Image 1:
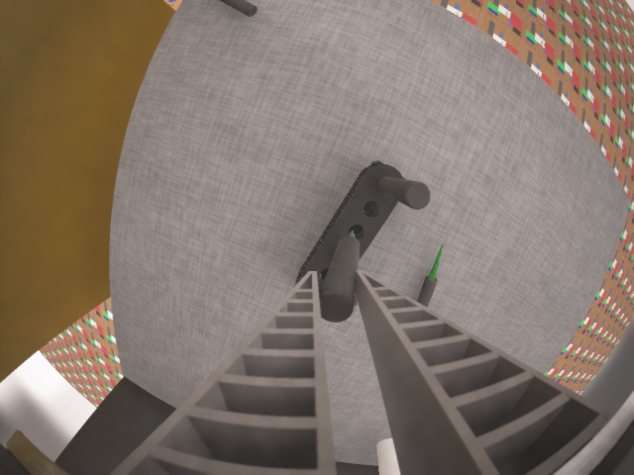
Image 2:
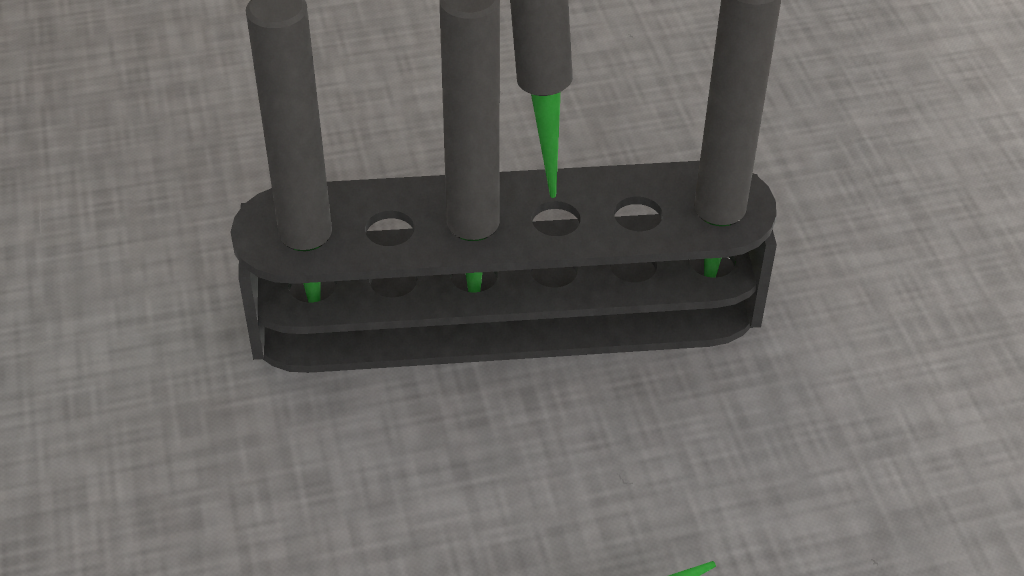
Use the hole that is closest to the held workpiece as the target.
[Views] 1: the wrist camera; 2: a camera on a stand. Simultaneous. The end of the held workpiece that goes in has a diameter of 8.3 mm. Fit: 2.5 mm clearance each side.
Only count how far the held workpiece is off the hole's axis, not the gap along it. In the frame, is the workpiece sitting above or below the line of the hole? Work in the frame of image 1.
Above
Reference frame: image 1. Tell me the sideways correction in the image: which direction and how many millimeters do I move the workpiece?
Right, 3.8 mm
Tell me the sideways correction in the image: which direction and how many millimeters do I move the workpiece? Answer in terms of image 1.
Right, 3.8 mm
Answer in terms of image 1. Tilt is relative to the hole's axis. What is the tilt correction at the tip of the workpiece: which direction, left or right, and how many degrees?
Left, 7°
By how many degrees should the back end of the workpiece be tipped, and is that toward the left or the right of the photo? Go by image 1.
7°, toward the right.
